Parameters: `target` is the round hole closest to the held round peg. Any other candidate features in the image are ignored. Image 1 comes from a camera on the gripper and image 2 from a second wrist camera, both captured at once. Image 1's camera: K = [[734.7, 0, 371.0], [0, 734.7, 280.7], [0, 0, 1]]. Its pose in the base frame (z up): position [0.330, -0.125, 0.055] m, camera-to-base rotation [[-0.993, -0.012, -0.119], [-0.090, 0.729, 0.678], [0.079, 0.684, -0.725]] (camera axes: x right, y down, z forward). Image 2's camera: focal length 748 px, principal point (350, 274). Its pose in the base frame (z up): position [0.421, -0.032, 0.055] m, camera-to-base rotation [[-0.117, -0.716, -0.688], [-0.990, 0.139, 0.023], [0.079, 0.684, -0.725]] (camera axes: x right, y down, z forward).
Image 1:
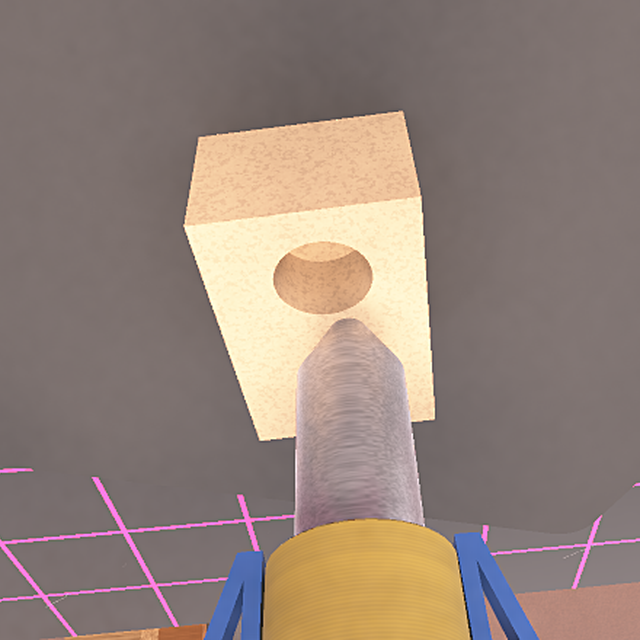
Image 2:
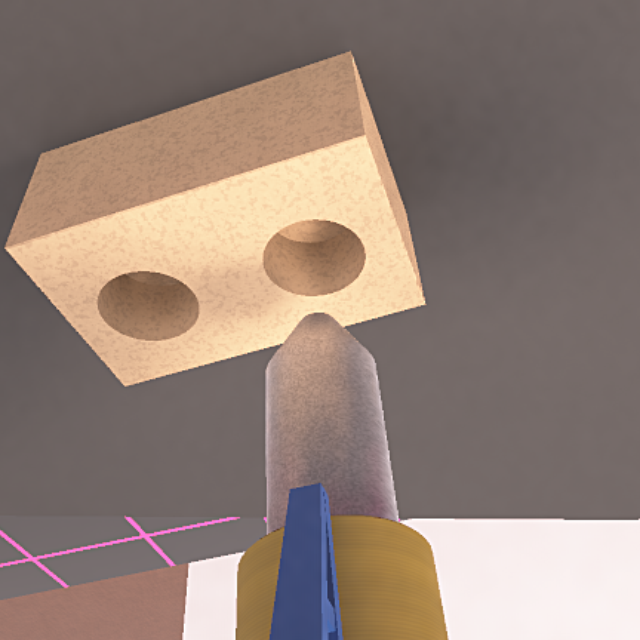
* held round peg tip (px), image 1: (348, 331)
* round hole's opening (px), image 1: (323, 279)
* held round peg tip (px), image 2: (317, 325)
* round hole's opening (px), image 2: (314, 259)
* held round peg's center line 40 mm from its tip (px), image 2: (332, 518)
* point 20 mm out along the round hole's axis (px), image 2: (319, 334)
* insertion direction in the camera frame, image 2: [-0.08, -0.68, 0.72]
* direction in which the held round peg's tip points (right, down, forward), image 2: [-0.09, -0.67, 0.73]
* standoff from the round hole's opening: 13.8 mm
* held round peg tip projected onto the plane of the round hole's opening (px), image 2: (314, 275)
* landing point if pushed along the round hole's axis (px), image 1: (344, 282)
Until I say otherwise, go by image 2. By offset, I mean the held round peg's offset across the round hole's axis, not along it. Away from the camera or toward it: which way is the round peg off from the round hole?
away
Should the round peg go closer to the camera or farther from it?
Closer
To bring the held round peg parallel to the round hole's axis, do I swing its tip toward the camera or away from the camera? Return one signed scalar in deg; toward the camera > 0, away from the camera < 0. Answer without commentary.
0.9
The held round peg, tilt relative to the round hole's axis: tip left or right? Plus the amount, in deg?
left, 0.5 degrees
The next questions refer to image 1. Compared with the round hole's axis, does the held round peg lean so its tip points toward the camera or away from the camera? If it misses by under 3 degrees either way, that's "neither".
neither
